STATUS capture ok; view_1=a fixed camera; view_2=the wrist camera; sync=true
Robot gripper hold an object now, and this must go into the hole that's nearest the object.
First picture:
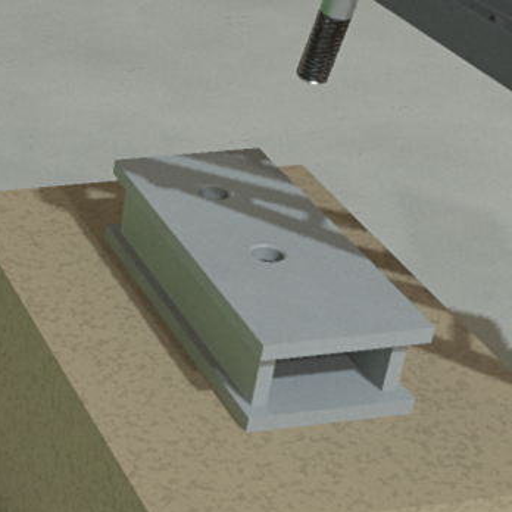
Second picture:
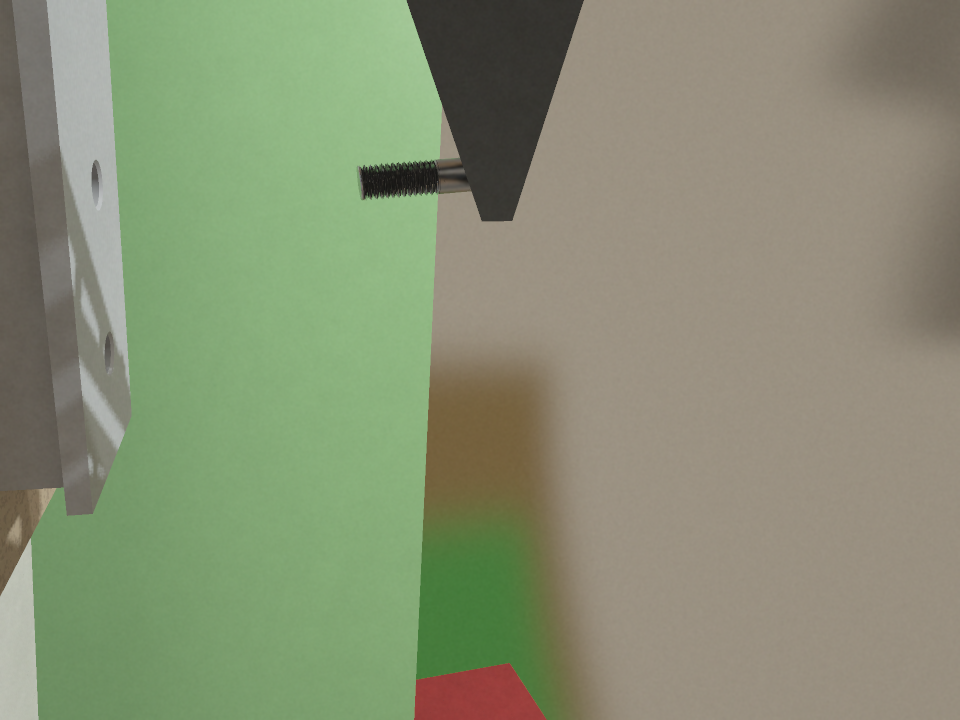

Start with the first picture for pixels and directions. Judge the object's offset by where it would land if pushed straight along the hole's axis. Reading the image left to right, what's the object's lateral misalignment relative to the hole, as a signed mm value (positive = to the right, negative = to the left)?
+2 mm

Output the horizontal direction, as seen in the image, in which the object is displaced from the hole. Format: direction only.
right

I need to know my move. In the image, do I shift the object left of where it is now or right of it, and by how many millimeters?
Left of it, 2 mm

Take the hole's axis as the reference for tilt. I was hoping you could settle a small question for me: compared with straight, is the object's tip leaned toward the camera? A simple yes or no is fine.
No

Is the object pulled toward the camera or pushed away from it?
pulled

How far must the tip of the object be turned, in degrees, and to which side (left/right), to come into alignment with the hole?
8 degrees, right

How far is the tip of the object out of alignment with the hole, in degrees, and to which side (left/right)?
8 degrees, left

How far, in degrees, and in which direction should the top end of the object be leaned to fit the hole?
8° to the left
